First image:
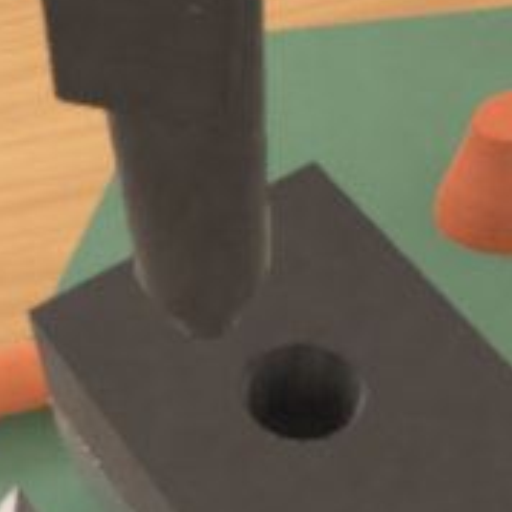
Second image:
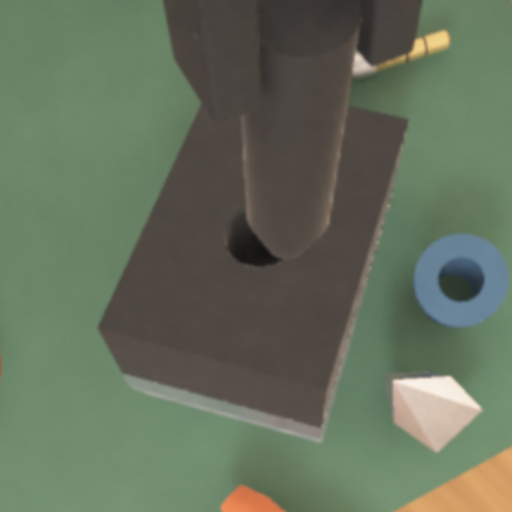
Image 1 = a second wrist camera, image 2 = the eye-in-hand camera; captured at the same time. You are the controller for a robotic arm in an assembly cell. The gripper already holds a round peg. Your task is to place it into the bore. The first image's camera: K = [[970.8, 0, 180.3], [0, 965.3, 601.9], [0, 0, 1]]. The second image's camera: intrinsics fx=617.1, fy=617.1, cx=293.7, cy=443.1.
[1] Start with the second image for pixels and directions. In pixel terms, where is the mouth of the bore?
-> (259, 235)
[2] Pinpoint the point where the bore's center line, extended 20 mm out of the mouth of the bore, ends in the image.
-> (257, 189)
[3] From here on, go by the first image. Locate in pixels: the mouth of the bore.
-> (302, 388)
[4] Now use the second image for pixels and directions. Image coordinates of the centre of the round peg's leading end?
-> (286, 242)
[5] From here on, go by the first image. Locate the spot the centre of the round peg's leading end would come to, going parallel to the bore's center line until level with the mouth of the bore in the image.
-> (208, 372)
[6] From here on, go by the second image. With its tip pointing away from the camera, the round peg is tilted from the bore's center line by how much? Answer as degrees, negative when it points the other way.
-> 4
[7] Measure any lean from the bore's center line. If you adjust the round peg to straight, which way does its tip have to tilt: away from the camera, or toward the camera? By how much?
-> Toward the camera, 4 degrees
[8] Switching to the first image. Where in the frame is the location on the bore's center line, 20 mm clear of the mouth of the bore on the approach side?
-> (311, 320)
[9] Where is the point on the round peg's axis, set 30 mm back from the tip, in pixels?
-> (193, 180)
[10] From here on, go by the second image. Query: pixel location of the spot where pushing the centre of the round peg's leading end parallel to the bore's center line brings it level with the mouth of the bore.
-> (286, 278)
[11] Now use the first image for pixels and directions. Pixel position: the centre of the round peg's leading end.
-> (208, 314)
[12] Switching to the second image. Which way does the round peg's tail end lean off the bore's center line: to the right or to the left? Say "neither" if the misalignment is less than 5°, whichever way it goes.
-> neither
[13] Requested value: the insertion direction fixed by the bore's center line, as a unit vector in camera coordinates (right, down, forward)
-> [-0.01, 0.35, 0.94]
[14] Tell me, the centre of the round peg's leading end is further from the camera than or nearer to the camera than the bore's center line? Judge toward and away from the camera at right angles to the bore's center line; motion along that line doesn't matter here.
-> nearer
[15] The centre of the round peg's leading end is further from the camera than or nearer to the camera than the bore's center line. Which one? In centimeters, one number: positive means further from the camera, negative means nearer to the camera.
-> -1.64
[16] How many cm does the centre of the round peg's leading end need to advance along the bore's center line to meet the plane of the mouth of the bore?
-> 1.72 cm
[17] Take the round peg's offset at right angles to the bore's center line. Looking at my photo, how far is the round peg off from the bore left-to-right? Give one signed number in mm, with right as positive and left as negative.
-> +8.0 mm
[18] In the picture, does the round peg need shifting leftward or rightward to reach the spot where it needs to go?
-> It needs shifting leftward.
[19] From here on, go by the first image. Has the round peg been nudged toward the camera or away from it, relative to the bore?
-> Away from it
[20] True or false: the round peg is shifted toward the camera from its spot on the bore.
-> False
